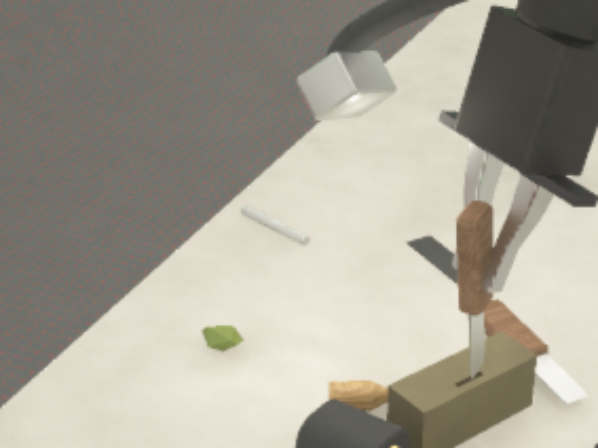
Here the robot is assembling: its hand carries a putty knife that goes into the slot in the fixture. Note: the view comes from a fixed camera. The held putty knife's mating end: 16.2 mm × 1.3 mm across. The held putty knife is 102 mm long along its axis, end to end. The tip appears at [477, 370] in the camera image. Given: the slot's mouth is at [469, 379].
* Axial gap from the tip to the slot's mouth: 4.7 mm
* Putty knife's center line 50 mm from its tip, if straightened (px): [483, 292]
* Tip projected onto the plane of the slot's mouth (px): [477, 377]
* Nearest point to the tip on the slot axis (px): [469, 372]
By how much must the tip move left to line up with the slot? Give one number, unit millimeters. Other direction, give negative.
4.0
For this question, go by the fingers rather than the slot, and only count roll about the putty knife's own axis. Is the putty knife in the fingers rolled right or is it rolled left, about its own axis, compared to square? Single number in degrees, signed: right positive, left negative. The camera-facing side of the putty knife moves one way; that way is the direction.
27
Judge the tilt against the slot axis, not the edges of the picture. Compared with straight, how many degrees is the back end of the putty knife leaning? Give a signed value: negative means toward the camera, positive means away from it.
-4°
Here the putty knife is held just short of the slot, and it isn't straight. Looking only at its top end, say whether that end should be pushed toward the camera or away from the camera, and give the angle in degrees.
Away from the camera, 4°
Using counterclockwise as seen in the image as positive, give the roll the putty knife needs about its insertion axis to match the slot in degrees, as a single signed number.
-24
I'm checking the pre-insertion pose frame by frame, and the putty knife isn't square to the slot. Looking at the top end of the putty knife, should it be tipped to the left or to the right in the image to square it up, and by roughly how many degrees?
To the right, about 4°
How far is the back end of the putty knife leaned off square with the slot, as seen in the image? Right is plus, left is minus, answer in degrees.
-4°
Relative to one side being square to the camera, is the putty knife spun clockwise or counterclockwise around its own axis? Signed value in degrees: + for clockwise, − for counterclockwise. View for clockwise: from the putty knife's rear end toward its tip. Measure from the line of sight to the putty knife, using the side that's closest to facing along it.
25
